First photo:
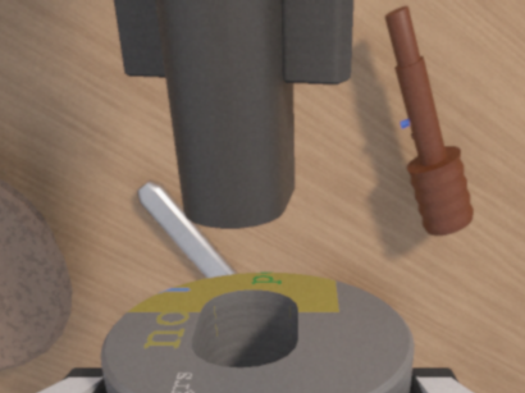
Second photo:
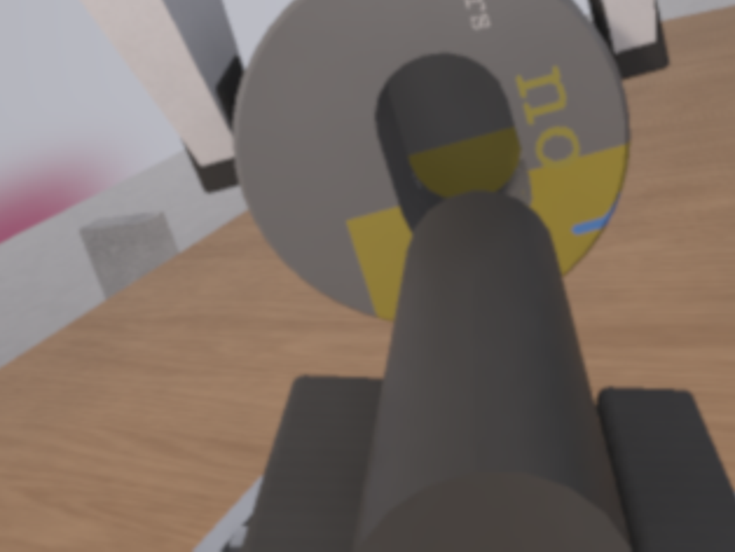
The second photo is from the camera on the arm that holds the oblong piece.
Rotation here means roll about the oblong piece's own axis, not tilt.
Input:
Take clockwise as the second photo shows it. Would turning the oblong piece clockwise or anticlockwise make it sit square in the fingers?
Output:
clockwise
